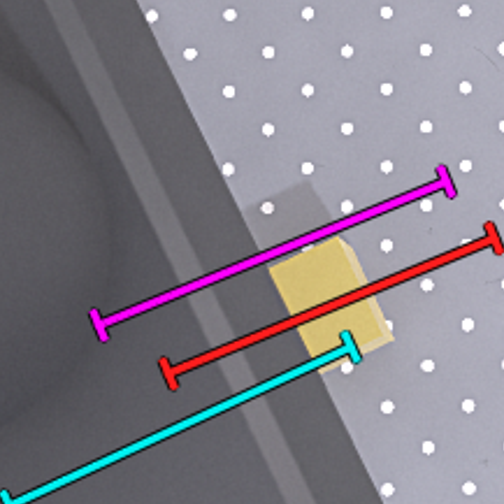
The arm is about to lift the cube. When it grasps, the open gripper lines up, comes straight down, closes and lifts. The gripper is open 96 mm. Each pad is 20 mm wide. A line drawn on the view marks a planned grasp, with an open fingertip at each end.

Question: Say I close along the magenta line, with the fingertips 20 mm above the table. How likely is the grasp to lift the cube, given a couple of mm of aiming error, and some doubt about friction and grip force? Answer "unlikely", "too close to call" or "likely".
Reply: likely
